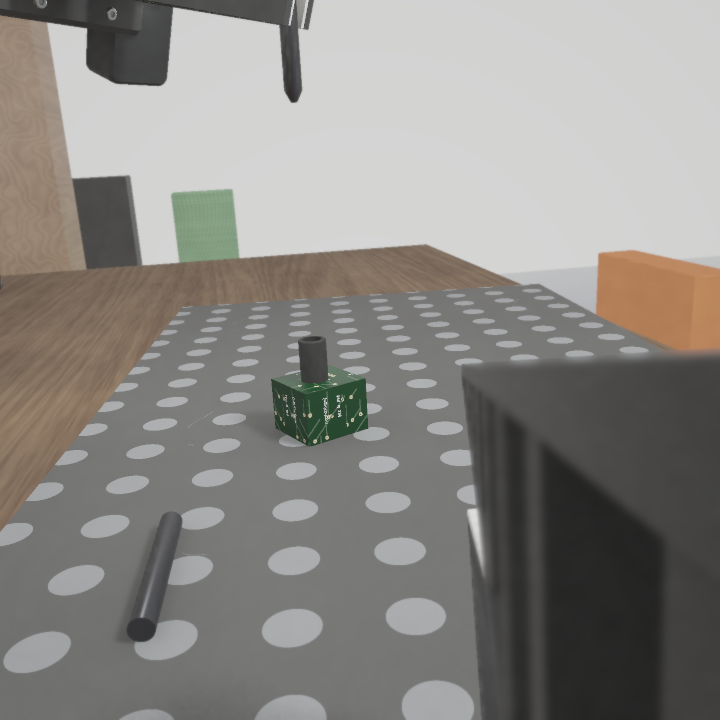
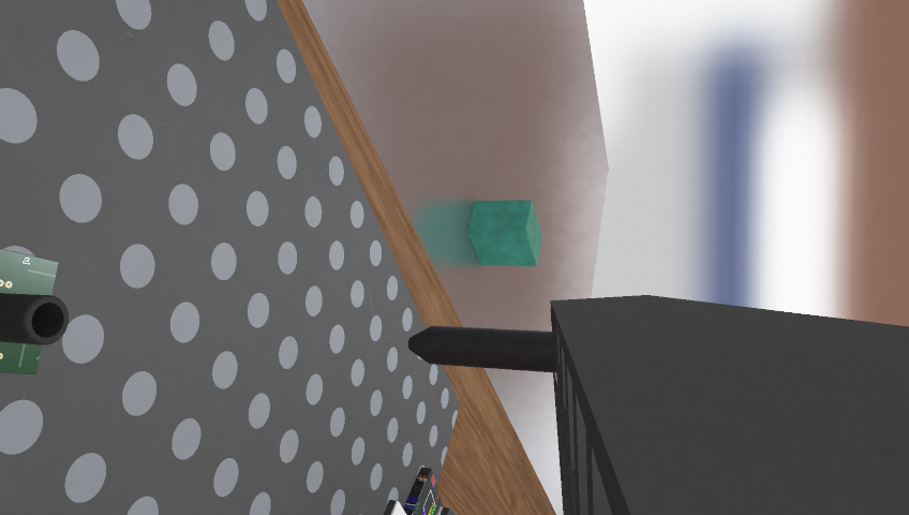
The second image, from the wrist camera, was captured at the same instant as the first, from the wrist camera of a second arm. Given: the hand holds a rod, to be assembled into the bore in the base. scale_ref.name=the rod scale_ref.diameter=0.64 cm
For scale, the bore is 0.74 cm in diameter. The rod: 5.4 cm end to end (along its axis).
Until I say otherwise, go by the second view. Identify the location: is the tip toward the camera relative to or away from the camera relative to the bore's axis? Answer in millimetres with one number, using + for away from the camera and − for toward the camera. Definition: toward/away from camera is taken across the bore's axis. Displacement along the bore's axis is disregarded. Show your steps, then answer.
The second view: tip at [410, 343], bore at [48, 320]
The first view: tip at [294, 102], bore at [311, 338]
Let g be the gap along the axis, d the offset away from the second view's camera, and s the offset downward in the second view
s ≈ 0.1 mm
In the second view it looks 52.6 mm out along the axis: 0.63 g + 0.78 d = 52.6
In the first view it looks 81.6 mm out along the axis: 0.97 g - 0.2 d - 0.14 s = 81.6
Solving: g = 84.0 mm, d = -0.4 mm
Answer: -0.4
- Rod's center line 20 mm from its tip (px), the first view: [289, 39]
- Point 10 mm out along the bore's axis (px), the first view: [310, 313]
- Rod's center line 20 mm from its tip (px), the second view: [526, 350]
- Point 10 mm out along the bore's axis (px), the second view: [83, 322]
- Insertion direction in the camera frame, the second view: [-0.94, -0.01, 0.35]
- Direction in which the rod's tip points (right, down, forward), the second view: [-0.94, -0.01, 0.35]
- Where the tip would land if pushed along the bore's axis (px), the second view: [47, 320]
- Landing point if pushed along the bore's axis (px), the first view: [311, 338]
